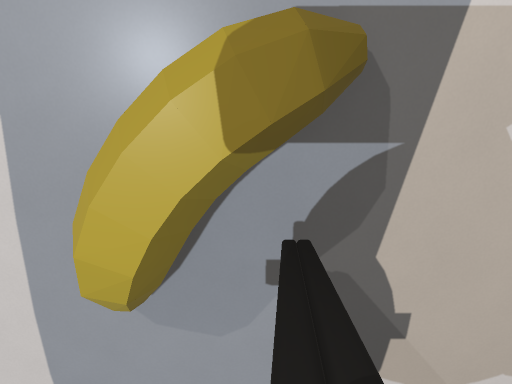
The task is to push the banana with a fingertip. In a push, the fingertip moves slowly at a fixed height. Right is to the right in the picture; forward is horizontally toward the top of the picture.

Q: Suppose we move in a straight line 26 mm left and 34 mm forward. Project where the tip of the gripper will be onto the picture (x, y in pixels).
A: (193, 136)

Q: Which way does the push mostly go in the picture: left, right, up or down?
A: up

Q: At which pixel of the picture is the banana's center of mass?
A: (182, 169)

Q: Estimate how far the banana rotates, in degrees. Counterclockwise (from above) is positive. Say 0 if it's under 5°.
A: 27
